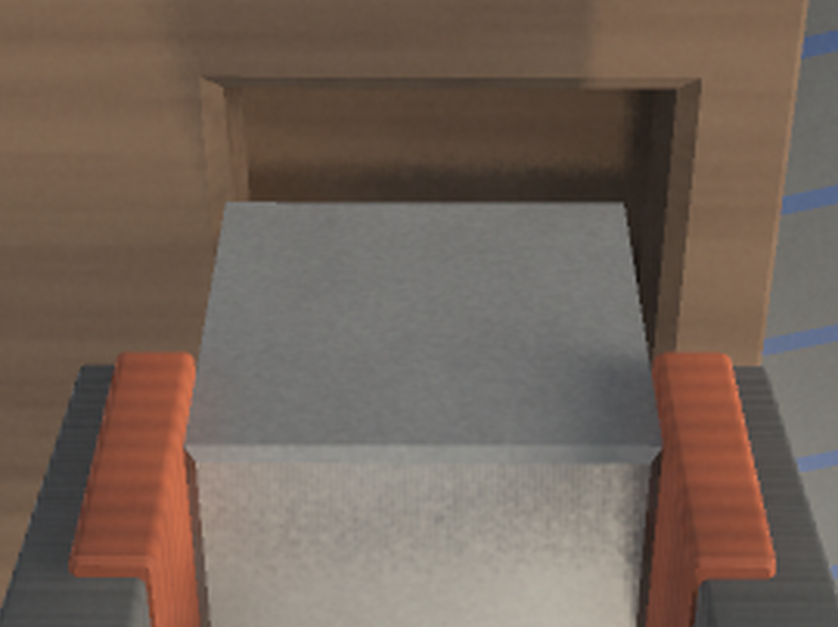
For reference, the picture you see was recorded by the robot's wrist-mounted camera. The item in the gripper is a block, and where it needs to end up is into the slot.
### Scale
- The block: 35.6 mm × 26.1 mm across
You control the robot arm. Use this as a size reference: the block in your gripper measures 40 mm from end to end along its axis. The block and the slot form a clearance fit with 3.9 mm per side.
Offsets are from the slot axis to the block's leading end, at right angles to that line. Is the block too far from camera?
No

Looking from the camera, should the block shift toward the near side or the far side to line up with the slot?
Far side

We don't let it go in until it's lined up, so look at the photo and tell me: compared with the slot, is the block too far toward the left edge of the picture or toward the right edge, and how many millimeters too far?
Toward the left edge, 2.4 mm

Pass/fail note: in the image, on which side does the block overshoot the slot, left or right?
Left

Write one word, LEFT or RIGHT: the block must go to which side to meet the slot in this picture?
RIGHT
